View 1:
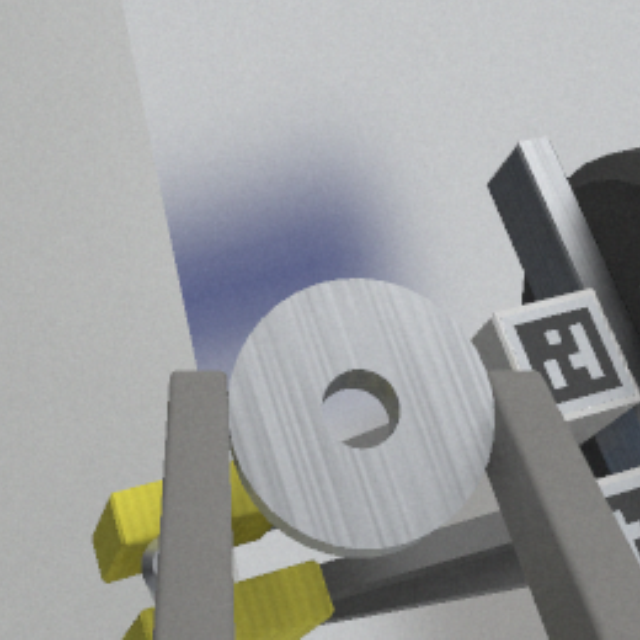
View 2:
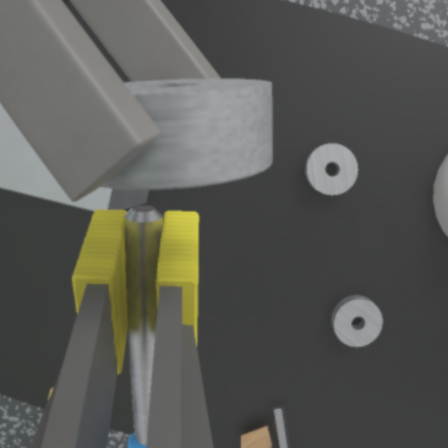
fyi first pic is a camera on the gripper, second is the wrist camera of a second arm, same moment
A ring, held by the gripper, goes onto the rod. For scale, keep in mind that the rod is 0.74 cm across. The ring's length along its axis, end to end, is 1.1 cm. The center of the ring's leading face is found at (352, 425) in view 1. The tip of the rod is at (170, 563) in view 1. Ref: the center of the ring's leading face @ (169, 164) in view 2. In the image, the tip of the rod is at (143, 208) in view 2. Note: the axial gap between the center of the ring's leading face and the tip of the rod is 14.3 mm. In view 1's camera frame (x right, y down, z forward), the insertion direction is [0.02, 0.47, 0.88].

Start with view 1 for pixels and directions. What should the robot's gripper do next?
Swing the ring's back end 4 deg up in the image, pivoting on its leading end. Shift the ring 2.2 cm left and 1.3 cm down in the image. Then push it straight on.
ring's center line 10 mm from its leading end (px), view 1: (359, 410)
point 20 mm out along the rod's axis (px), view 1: (162, 535)
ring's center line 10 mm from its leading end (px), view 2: (166, 93)
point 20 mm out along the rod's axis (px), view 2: (144, 104)
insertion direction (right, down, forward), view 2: [-0.05, 0.95, 0.31]
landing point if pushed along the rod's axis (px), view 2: (168, 258)
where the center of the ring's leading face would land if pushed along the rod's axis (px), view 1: (345, 453)
